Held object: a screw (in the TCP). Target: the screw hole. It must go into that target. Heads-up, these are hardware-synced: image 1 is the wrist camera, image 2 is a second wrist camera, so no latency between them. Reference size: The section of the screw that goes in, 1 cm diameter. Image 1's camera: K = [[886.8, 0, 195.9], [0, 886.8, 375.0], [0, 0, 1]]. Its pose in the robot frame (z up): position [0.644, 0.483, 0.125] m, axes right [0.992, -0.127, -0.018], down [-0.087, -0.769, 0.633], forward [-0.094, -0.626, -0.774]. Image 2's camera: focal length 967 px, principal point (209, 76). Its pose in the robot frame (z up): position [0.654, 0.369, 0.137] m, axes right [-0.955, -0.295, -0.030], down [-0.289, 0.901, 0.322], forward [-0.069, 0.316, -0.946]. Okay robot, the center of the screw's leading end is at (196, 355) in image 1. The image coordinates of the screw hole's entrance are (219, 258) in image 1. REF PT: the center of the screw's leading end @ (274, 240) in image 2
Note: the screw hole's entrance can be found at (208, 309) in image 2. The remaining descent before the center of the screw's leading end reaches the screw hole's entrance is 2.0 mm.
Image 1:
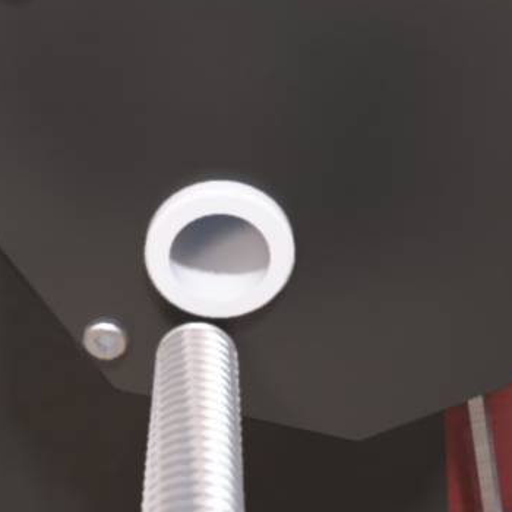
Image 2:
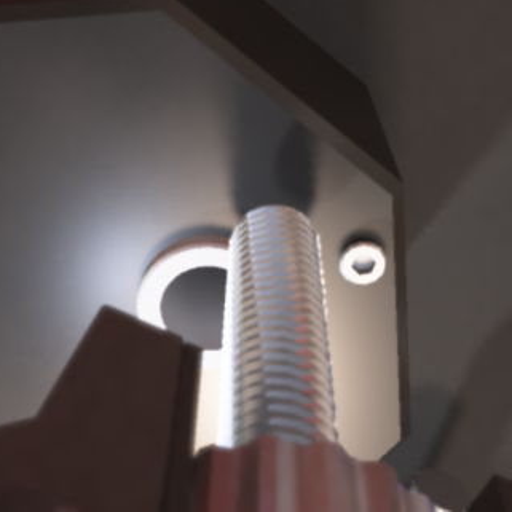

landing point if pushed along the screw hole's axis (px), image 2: (273, 232)
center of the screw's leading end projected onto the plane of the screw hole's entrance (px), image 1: (197, 345)
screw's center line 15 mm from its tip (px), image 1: (194, 436)
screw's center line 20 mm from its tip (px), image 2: (276, 353)

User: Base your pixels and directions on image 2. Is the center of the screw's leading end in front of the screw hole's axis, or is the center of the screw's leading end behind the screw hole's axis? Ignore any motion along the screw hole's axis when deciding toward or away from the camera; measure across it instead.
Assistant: in front

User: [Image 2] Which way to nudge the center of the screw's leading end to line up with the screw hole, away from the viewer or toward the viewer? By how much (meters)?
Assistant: 0.0101 m away
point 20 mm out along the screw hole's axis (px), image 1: (219, 369)
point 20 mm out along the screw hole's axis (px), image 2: (202, 421)

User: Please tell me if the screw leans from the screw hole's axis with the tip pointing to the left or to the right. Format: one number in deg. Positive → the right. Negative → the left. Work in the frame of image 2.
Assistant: 1
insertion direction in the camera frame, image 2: [0.03, -0.32, 0.95]

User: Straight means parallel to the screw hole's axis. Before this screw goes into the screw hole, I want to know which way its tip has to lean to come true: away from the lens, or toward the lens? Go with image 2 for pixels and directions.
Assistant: Away from the lens

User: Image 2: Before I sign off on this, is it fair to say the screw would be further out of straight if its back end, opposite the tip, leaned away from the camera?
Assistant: Yes
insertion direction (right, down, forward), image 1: [0.02, -0.63, 0.77]

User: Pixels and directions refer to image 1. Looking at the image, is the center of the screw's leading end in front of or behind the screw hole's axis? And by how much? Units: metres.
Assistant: 0.0123 m behind

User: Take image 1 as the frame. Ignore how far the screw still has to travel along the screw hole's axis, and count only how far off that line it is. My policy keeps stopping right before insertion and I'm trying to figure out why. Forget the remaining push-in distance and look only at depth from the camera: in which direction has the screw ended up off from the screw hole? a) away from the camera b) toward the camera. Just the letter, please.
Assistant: a
